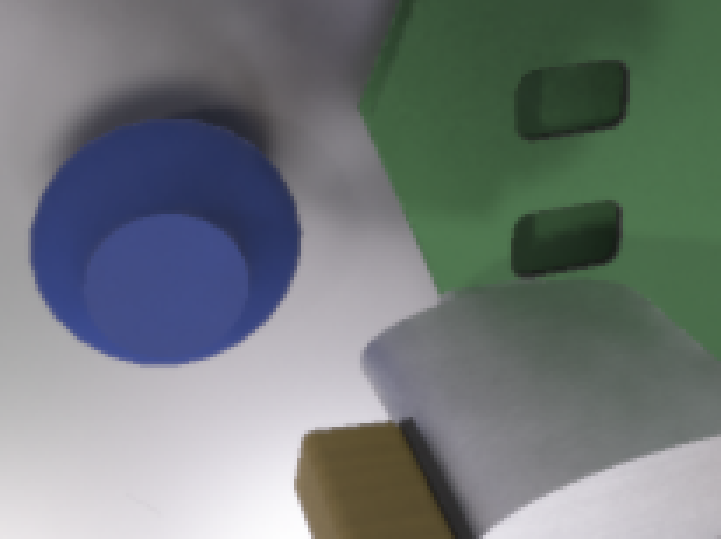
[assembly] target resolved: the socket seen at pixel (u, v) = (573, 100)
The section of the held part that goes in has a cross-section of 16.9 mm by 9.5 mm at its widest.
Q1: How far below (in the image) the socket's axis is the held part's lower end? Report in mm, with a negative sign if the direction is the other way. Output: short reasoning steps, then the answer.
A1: Tip at [487, 310], socket at [573, 100]
Gap along the axis ≈ 13.8 mm
Pushed straight in, it lands at [464, 276]
Its miss has a component of 166.2 px down in the image
Scale that way ≈ 6.14 px/mm
Offset = 166.2 / 6.14 = 27.1 mm
Final answer: 27.1
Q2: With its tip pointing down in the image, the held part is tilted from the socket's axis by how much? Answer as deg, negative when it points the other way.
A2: -4
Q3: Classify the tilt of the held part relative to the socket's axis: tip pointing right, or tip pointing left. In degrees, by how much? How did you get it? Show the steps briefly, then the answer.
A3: Tip at [487, 310]
50 mm back along its center line: [654, 502]
If it were straight, that would be at [607, 486]
The difference has a component of 55.7 px right
At about 8.76 px/mm, that's 55.7 / 8.76 = 6.4 mm
Its rear end leans asin(6.4 / 50) = 7° that way, so its tip points left
Final answer: Left, 7°
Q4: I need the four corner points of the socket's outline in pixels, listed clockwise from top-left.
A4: [519, 74], [627, 58], [626, 124], [518, 140]
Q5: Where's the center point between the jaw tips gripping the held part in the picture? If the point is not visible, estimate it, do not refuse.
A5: [571, 417]
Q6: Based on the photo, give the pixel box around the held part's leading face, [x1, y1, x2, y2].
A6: [431, 275, 542, 345]
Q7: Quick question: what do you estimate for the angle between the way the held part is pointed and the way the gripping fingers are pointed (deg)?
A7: 5°
